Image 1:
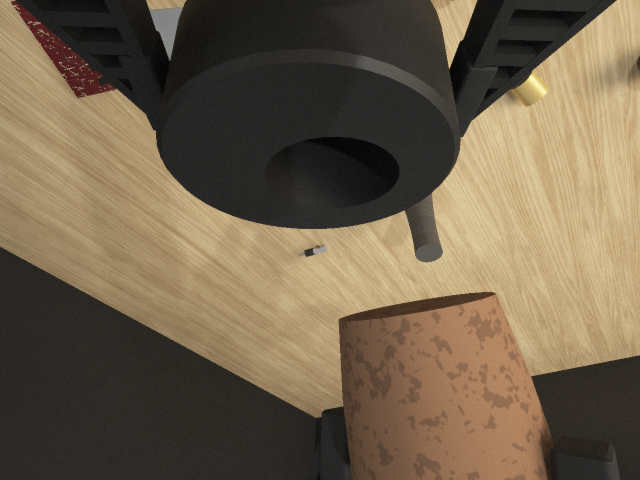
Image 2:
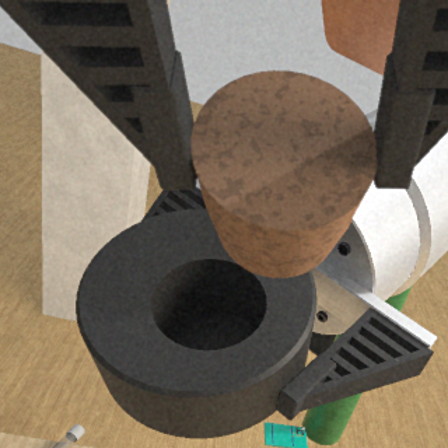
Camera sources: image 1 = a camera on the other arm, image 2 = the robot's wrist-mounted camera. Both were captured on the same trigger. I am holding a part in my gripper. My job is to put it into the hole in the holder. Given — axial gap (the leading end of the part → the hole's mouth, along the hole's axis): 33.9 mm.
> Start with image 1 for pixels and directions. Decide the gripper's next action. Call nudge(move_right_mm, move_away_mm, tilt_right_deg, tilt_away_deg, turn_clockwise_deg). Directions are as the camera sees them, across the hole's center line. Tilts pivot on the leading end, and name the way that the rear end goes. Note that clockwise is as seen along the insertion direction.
nudge(-16.0, 8.4, -9, -14, 0)
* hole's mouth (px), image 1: (331, 178)
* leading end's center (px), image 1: (413, 306)
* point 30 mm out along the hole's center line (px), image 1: (333, 297)
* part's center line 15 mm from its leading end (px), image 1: (431, 388)
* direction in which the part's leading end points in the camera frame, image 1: [-0.18, -0.97, 0.15]
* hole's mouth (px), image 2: (209, 301)
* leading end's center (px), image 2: (277, 222)
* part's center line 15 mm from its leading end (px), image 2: (281, 186)
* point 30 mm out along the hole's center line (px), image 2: (202, 227)
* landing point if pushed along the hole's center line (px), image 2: (271, 306)
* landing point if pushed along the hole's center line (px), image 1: (399, 154)
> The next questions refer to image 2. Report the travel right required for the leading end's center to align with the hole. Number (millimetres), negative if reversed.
-17.9
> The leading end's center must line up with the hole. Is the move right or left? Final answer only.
left
